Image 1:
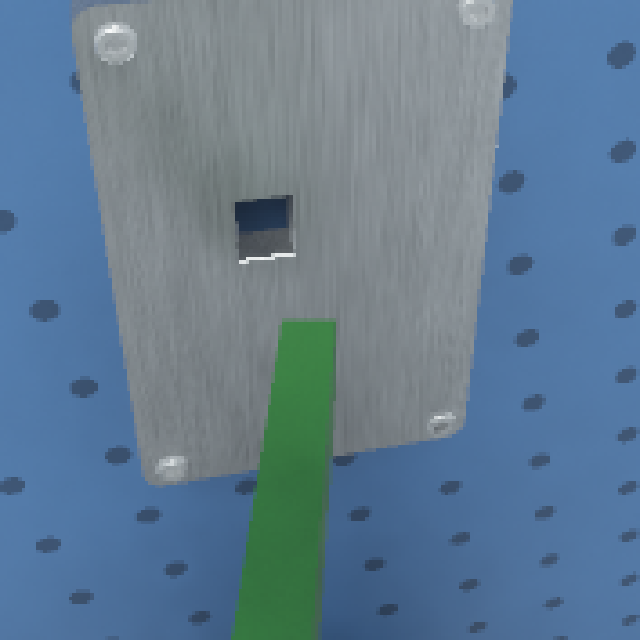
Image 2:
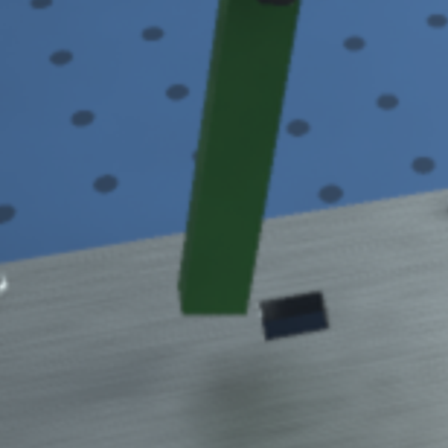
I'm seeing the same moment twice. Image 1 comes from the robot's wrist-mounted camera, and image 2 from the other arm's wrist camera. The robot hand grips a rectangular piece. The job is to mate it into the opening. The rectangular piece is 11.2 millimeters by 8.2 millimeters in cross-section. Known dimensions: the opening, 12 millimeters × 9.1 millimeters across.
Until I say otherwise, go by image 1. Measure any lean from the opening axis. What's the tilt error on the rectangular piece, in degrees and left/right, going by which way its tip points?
11° right
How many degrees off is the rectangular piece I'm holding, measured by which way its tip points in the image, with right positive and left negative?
11°
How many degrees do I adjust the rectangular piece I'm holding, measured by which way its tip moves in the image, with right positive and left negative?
-11°
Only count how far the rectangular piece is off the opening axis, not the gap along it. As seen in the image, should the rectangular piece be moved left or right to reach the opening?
Left
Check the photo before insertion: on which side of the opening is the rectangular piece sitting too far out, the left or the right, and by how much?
The right, 2.3 mm
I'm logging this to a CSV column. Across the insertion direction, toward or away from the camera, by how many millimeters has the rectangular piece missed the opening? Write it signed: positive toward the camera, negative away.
-14.7
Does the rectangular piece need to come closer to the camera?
Yes.
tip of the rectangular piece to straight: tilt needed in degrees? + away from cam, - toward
-17°
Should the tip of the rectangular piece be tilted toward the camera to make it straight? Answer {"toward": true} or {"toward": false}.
{"toward": true}
